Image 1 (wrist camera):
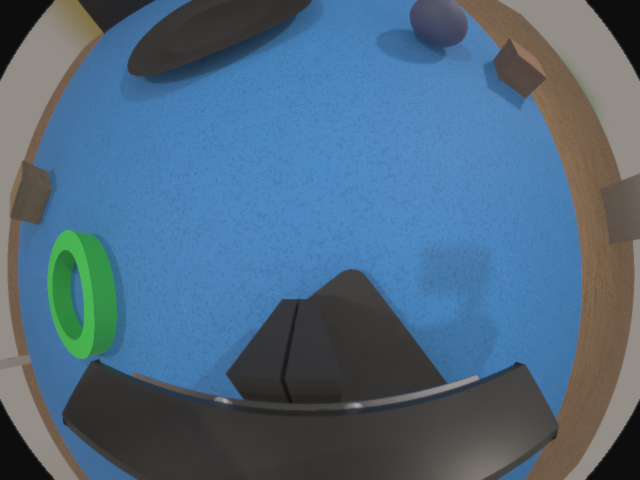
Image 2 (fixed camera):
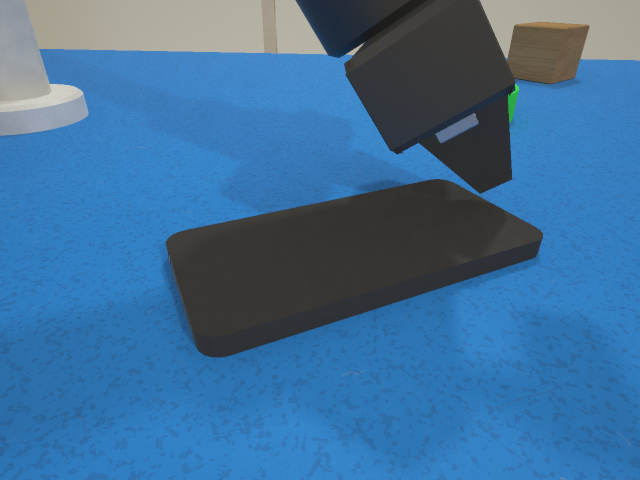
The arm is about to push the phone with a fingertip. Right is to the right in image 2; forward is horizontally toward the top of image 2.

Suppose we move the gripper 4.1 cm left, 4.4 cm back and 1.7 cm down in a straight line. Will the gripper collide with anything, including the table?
Yes
